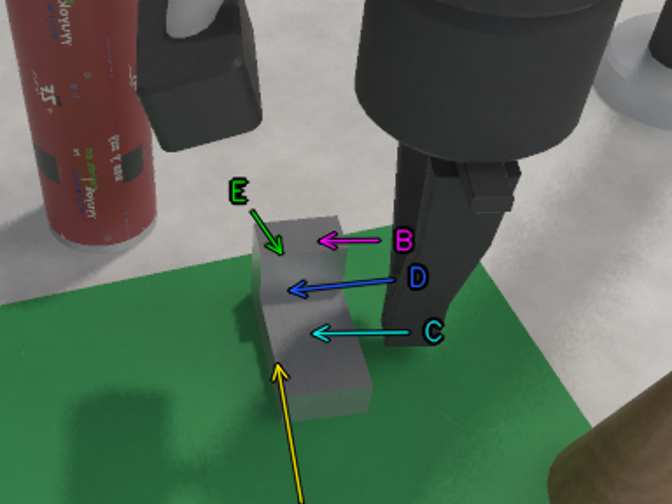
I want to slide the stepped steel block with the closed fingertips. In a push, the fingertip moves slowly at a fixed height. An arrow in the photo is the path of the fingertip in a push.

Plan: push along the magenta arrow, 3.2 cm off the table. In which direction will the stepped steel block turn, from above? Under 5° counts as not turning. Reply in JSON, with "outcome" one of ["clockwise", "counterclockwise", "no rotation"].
{"outcome": "counterclockwise"}

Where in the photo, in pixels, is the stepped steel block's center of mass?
(305, 314)

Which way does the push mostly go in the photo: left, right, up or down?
left
